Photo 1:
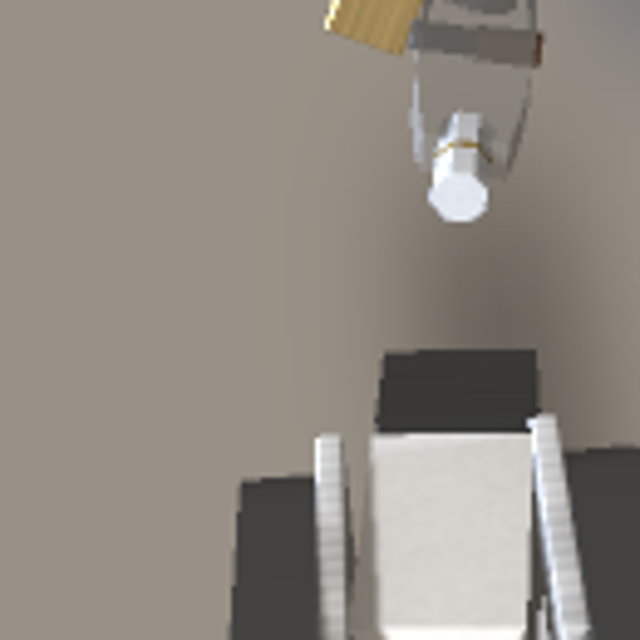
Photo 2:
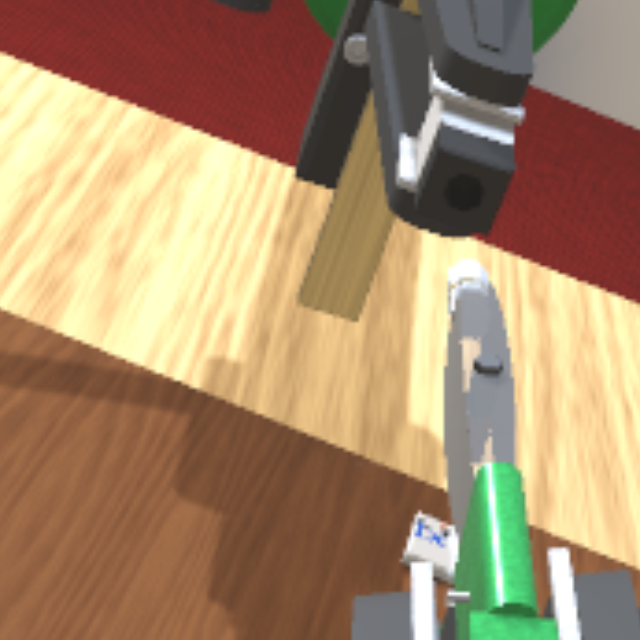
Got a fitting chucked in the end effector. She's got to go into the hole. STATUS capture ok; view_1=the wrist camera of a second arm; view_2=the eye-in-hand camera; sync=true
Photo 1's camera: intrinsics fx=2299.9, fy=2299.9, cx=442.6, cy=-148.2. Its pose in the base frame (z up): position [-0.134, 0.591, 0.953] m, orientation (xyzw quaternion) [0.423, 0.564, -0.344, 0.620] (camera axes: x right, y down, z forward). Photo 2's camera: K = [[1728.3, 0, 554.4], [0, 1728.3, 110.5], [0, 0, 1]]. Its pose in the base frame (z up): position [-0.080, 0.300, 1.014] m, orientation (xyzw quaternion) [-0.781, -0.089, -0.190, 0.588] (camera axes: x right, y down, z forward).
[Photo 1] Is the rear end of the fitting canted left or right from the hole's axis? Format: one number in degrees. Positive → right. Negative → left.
1

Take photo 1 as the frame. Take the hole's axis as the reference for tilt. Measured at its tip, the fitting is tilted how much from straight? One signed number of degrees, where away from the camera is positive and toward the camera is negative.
-3°

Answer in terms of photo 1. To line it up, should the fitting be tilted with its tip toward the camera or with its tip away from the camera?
Tilt it 3° with its tip away from the camera.
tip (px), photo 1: [459, 197]
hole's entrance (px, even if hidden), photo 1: [465, 407]
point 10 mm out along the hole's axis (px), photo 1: [473, 305]
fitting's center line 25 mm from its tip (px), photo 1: [478, 33]
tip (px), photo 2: [467, 276]
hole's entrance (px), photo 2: [464, 192]
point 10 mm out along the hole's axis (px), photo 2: [463, 233]
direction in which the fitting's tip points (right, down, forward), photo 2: [-0.09, -0.41, 0.91]
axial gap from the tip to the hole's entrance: 22 mm
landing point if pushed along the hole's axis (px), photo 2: [468, 181]
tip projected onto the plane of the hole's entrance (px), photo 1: [440, 407]
